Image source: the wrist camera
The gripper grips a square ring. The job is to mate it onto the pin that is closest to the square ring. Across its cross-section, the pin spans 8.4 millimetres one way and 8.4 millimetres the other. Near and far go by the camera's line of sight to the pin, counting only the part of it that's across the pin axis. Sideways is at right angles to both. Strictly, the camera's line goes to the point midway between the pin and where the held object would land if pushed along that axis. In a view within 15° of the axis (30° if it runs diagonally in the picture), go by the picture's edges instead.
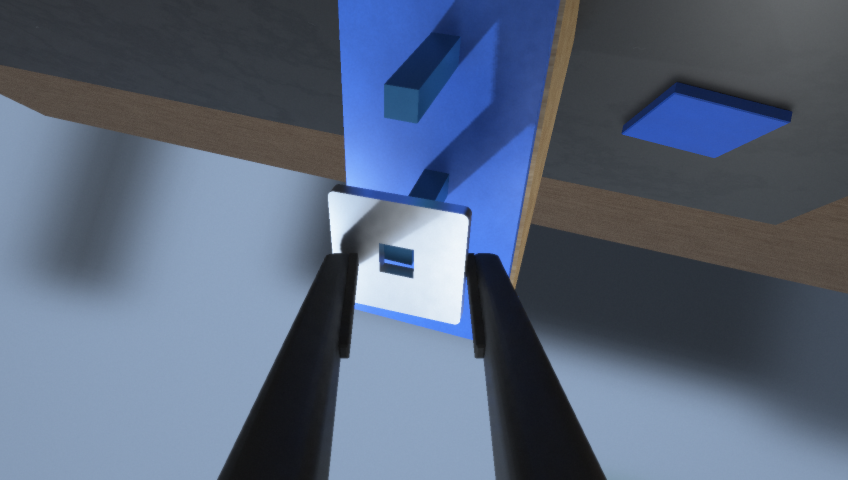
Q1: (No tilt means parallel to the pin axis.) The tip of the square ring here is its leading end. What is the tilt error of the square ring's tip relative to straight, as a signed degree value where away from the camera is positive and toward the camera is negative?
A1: +2°

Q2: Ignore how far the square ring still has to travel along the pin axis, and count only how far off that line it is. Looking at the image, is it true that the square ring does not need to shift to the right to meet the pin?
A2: Yes

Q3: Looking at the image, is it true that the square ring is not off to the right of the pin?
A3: No

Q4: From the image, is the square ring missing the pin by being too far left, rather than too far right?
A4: No

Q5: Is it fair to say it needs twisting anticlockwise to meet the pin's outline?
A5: No

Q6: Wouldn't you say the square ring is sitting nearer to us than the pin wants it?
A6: Yes

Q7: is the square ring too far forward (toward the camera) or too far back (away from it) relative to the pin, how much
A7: too far forward, 1.2 mm
